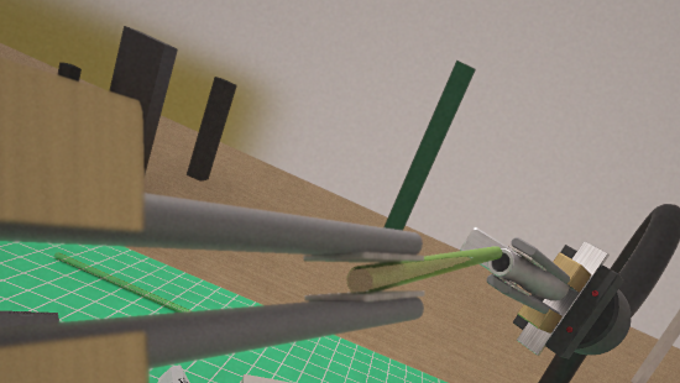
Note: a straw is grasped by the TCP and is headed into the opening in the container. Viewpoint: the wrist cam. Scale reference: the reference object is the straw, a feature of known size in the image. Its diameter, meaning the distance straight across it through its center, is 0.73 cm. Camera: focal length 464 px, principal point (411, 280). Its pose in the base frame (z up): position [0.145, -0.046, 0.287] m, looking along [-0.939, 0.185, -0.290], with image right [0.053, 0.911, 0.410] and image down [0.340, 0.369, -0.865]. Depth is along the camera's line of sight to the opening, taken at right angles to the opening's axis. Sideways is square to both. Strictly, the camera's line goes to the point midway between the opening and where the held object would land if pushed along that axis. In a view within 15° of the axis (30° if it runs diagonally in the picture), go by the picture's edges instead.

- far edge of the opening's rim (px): (492, 258)
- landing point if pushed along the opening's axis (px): (503, 256)
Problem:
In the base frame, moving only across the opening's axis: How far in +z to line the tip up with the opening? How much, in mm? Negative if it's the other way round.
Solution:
-3.7
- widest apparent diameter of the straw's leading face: 13 px
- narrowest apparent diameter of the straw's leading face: 13 px
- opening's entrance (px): (500, 262)
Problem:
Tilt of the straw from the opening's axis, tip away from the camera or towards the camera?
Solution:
away
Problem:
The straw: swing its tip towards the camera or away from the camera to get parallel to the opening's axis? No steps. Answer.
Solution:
towards
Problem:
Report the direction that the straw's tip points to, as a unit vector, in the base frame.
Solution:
[-0.88, 0.47, -0.03]
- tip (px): (495, 252)
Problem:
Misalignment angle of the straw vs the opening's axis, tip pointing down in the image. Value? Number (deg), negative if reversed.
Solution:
-7
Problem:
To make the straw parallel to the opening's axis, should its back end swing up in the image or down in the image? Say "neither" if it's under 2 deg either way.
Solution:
up
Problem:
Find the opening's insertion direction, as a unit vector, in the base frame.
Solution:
[-0.68, 0.72, -0.13]
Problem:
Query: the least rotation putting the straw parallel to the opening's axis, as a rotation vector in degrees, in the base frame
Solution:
[-2, -6, -19]
